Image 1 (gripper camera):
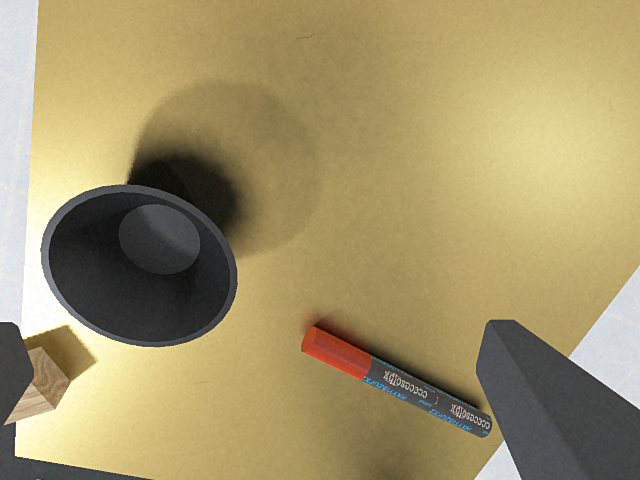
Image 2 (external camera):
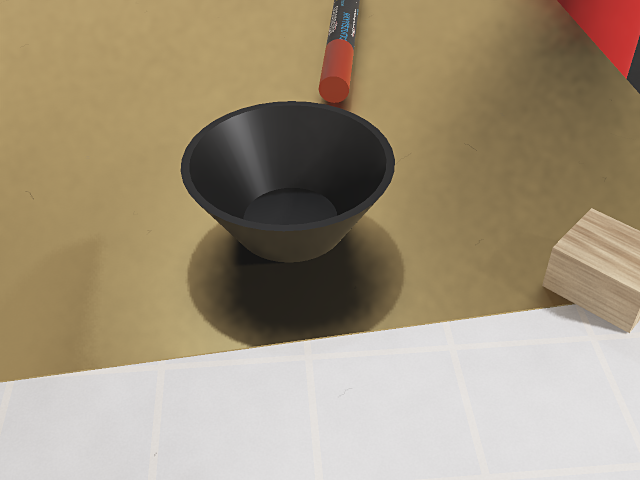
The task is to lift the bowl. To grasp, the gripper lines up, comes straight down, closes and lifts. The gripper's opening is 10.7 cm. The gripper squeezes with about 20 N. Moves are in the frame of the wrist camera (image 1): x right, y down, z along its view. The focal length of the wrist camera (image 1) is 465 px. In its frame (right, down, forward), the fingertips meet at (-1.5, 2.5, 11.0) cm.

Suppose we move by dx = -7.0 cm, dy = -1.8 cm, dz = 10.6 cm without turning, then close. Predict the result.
It's held firmly, and lifts cleanly.

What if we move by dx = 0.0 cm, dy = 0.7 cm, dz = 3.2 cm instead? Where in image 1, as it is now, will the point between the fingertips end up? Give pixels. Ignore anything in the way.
(272, 344)

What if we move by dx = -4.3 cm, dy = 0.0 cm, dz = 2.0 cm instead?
(113, 330)

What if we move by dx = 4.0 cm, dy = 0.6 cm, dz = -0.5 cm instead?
(431, 379)

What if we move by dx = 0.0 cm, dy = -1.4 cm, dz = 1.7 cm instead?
(266, 282)

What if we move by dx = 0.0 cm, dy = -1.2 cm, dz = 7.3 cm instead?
(282, 273)

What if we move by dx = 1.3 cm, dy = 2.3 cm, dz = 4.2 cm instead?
(314, 385)

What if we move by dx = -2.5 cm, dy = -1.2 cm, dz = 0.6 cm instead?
(161, 291)

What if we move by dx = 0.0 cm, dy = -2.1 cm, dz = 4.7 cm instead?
(276, 252)
